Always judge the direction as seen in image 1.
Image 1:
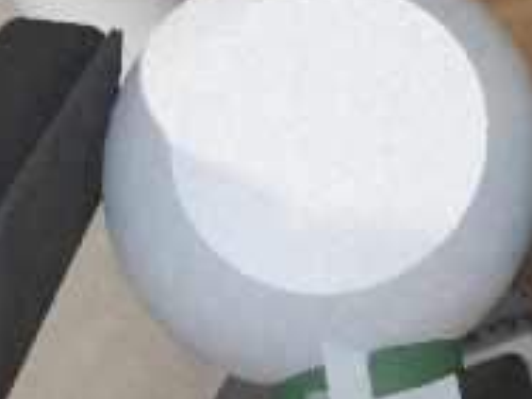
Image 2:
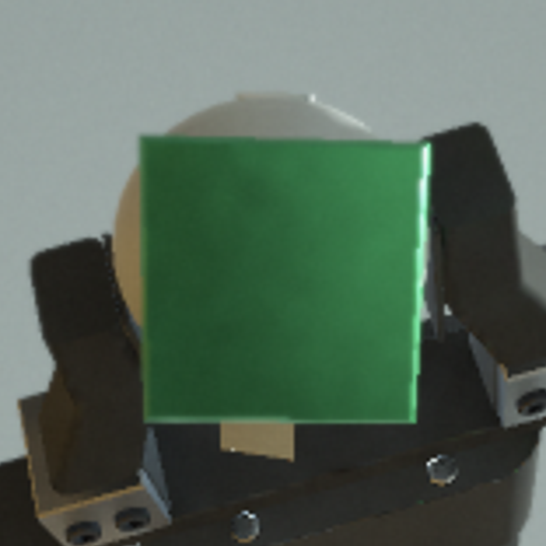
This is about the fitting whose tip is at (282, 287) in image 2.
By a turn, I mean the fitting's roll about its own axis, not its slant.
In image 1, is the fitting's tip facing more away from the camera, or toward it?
Away
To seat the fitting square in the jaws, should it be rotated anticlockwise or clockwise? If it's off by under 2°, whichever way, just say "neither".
Clockwise
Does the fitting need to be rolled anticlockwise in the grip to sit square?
No
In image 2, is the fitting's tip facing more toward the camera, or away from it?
Toward
